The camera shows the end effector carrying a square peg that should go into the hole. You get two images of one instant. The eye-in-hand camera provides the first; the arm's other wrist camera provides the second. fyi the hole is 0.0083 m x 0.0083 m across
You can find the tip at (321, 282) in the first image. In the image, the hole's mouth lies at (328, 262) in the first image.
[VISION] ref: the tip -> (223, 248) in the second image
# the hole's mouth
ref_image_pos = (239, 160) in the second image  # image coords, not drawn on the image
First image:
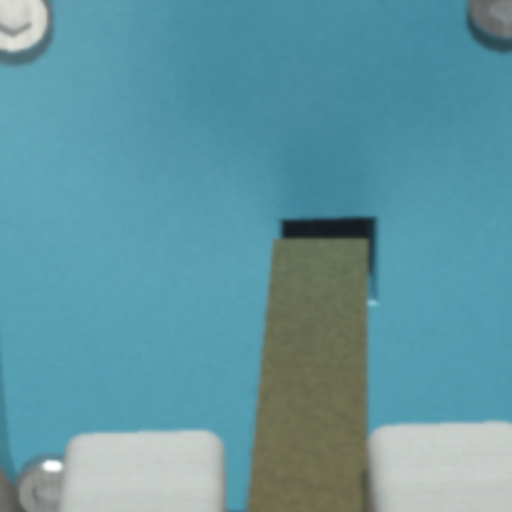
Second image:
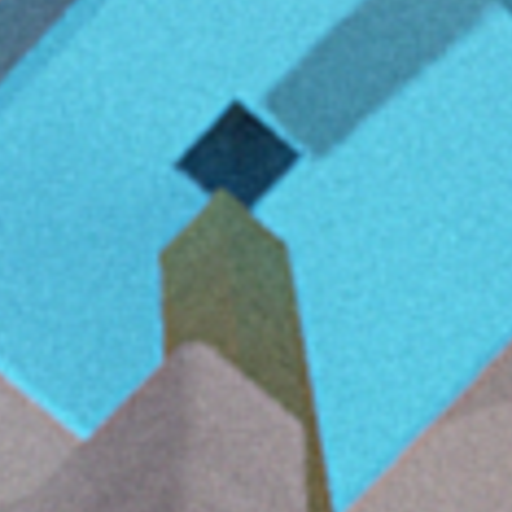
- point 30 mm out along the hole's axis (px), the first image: (345, 442)
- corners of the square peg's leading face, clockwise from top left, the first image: (273, 239), (368, 239), (368, 324), (275, 324)
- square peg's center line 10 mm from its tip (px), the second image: (230, 308)
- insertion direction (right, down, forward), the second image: [-0.05, -0.17, 0.98]
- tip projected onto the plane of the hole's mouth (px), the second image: (219, 197)
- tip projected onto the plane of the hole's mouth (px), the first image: (316, 224)
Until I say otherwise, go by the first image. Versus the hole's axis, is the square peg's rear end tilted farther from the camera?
no
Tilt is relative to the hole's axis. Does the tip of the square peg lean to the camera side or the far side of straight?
It leans to the far side, by 2°.
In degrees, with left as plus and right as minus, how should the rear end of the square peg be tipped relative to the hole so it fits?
-3°
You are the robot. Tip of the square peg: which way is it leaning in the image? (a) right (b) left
a
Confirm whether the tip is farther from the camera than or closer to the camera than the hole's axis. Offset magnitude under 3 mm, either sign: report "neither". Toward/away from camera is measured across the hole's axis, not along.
closer
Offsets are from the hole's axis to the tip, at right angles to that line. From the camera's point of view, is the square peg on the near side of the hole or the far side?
The near side.
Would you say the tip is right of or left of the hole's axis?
left
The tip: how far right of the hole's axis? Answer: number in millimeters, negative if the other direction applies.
-1
